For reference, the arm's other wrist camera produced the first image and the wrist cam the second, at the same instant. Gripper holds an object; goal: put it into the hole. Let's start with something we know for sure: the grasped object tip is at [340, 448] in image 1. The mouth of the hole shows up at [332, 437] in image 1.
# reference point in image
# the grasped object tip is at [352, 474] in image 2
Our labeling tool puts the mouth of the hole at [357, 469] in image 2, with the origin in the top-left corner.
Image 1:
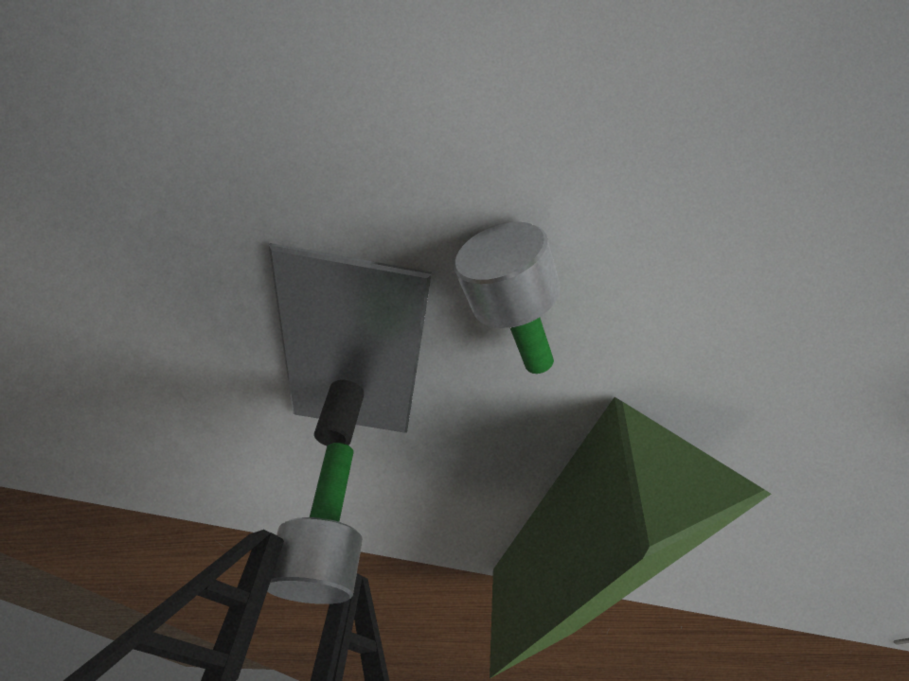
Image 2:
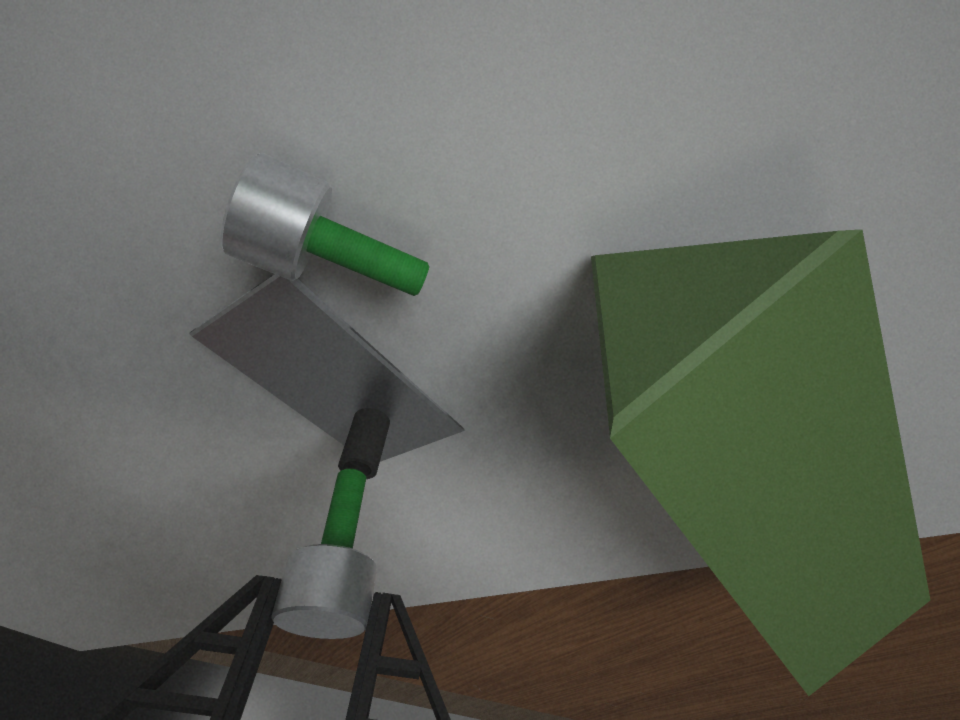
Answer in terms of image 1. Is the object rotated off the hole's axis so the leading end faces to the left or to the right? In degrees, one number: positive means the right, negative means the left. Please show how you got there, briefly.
Leading end at [340, 448]
30 mm back along its center line: [308, 590]
If it were straight, that would be at [299, 587]
The difference has a component of 9.2 px to the right
At about 5.41 px/mm, that's 9.2 / 5.41 = 1.7 mm
Its tail end leans asin(1.7 / 30) = 3° that way, so its leading end points to the left
=> -3

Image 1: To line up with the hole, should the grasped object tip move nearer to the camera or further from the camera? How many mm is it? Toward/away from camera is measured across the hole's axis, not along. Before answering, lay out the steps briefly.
Image 1: leading end at [340, 448], hole at [332, 437]
Image 2: leading end at [352, 474], hole at [357, 469]
Let g be the gap along the axis, d the offset away from image 1's camera, and s the offset to the right in image 1
s ≈ 2.5 mm
In image 1 it looks 1.8 mm out along the axis: 0.86 g + 0.51 d - 0.01 s = 1.8
In image 2 it looks -0.7 mm across the axis (right is positive): 0.7 d + 0.72 s = -0.7
Solving: g = 4.2 mm, d = -3.6 mm
=> Further, 3.6 mm

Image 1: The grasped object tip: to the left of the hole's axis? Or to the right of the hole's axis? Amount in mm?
Right, 2.5 mm

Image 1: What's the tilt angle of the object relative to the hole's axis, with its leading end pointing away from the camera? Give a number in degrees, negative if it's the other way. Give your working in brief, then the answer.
Leading end at [340, 448]
30 mm back along its center line: [308, 590]
If it were straight, that would be at [299, 587]
The difference has a component of 2.1 px further from the camera
At about 1.65 px/mm, that's 2.1 / 1.65 = 1.3 mm
Its tail end leans asin(1.3 / 30) = 2° that way, so its leading end points nearer to the camera
=> -2
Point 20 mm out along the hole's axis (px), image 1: [307, 518]
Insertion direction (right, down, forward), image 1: [0.09, -0.71, 0.70]
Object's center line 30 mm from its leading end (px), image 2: [320, 622]
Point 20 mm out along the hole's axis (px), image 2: [332, 553]
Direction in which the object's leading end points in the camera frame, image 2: [0.02, -0.72, 0.69]
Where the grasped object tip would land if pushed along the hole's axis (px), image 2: [357, 458]
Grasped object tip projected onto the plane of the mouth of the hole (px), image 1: [345, 432]
